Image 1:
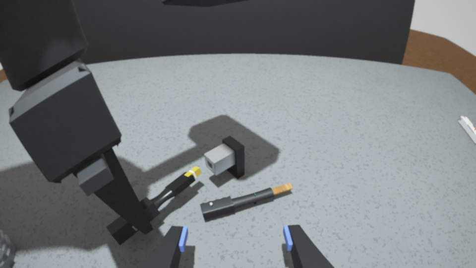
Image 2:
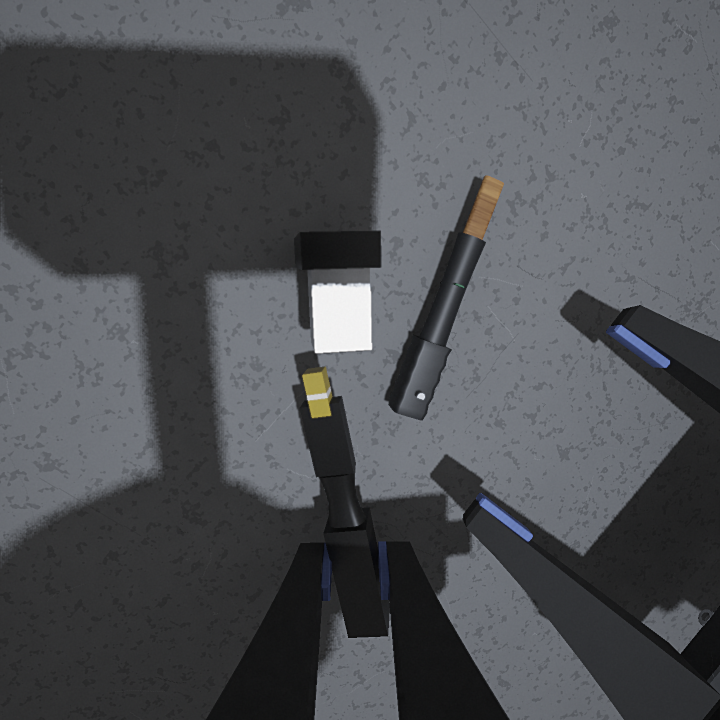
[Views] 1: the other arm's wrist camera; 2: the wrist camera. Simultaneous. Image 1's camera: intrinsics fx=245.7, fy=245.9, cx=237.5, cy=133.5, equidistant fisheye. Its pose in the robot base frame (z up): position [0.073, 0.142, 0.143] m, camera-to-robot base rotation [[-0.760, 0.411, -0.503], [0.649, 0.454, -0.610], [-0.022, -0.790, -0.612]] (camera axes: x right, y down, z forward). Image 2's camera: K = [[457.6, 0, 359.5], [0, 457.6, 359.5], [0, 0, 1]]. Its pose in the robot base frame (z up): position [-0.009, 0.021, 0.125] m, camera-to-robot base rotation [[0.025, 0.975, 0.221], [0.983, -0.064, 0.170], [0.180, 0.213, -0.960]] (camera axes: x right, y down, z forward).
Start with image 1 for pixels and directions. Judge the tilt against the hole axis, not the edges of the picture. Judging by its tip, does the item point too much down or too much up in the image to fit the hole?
up
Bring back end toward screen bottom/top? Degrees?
Toward screen top, 8°
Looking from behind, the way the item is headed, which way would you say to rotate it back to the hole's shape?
Clockwise.
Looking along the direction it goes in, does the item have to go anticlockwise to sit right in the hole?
No
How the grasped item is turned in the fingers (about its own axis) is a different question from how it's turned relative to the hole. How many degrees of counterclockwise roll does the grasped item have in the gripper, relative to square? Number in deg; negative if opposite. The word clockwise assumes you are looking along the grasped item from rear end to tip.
8
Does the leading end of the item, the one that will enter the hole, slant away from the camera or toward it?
away
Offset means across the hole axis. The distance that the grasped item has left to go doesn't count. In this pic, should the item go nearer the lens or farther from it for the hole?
Nearer
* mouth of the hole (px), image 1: (209, 165)
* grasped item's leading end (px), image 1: (198, 169)
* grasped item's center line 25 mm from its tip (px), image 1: (172, 189)
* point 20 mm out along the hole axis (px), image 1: (185, 178)
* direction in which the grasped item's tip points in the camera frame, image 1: [0.64, -0.49, 0.59]
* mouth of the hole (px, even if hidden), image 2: (339, 347)
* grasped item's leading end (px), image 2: (314, 370)
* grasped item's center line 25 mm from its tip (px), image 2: (334, 462)
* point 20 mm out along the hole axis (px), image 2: (342, 428)
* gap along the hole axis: 6 mm
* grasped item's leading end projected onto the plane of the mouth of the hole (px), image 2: (312, 345)
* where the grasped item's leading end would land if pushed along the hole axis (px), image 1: (205, 165)
